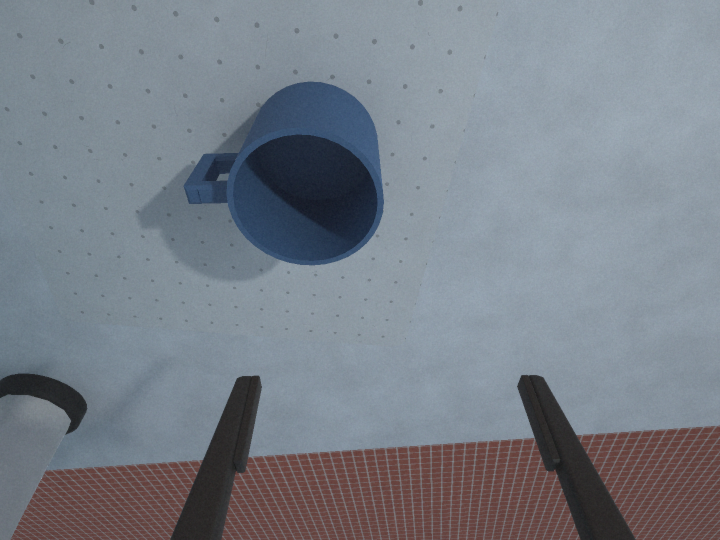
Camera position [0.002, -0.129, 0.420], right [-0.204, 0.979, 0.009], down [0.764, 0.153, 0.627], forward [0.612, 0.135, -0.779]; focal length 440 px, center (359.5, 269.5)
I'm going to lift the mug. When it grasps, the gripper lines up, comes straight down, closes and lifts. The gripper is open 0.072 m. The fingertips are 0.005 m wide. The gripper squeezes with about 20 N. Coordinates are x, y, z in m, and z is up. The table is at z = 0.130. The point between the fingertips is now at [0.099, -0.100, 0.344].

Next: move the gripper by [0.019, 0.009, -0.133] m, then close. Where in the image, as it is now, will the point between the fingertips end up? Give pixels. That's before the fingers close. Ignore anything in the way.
[382, 202]

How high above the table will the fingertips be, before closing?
0.081 m

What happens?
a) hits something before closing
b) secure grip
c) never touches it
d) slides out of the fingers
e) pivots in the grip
c

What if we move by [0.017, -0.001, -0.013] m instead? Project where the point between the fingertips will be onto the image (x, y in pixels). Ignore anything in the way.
[373, 379]

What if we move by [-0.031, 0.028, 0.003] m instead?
[536, 325]

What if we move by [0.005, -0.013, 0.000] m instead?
[342, 385]

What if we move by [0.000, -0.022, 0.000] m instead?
[310, 370]

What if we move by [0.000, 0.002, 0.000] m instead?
[395, 380]

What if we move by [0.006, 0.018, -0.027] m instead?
[431, 332]

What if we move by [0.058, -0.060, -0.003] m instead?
[181, 453]

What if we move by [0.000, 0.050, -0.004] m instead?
[548, 388]
